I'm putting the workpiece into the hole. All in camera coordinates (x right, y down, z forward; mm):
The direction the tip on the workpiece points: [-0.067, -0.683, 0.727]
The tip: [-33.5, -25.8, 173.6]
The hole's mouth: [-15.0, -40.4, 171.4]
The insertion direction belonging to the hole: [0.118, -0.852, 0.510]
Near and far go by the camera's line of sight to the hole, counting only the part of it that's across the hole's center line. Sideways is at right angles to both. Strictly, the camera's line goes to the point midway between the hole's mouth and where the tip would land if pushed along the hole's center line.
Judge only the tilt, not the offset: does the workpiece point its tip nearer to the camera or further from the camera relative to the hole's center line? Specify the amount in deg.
18.3 degrees further
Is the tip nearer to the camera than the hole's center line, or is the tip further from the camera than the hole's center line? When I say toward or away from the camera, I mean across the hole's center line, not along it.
Further
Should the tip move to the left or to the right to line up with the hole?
Right
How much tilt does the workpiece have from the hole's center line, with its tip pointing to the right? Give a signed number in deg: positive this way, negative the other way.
-5.5
